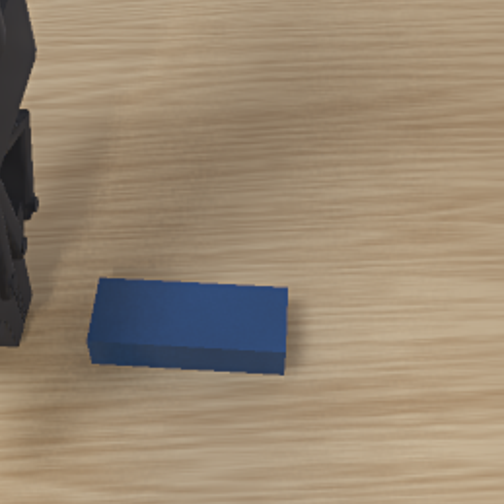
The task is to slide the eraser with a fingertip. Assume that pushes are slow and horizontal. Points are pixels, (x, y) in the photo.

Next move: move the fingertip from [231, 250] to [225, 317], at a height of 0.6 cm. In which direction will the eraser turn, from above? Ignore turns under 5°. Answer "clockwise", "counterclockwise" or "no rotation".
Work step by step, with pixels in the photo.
In the photo, it goes mostly down.
The center of mass is at [190, 325].
The push's line passes right of the center of mass.
Pushing down, right of the center of mass, turns it clockwise.
Answer: clockwise
